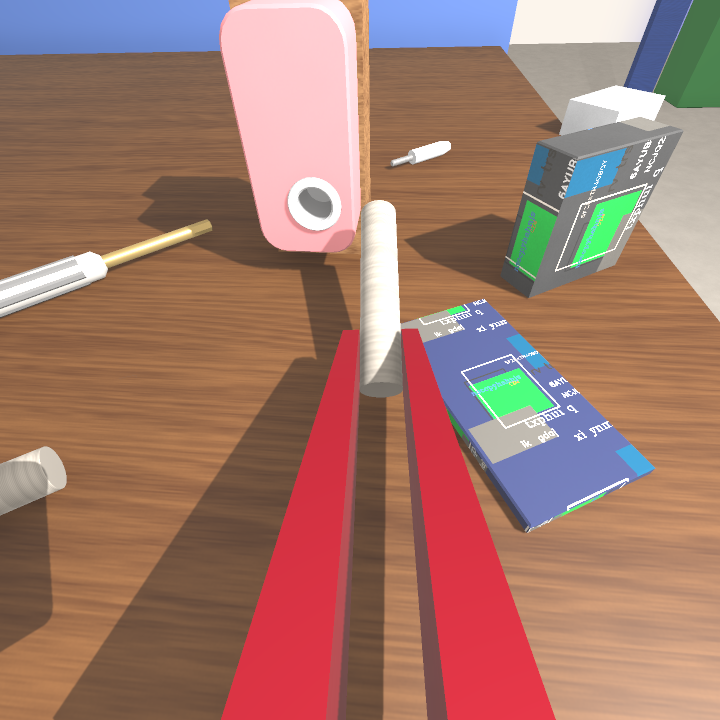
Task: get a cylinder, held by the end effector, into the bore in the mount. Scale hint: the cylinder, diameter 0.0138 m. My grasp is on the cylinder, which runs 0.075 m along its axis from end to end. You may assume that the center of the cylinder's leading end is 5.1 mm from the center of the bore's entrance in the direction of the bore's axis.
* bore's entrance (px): [313, 206]
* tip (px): [378, 213]
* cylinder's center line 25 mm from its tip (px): [379, 264]
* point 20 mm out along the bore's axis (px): [304, 230]
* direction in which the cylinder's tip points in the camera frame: [0.01, -0.91, 0.42]
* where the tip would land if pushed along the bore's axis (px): [379, 207]
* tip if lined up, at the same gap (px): [311, 212]
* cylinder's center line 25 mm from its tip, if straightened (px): [373, 247]

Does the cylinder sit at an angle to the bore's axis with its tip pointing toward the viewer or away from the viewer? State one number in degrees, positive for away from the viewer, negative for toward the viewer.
-16

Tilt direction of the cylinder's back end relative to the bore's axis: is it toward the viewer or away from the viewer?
away

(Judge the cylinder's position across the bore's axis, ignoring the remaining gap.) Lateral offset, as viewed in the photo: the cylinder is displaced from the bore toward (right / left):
Right

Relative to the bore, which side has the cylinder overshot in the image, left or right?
Right

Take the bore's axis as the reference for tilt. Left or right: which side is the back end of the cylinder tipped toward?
Right

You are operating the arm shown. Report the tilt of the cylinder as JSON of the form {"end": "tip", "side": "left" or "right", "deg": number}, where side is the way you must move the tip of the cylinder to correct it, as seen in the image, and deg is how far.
{"end": "tip", "side": "right", "deg": 10}

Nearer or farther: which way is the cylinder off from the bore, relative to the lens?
Nearer
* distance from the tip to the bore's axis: 27.0 mm
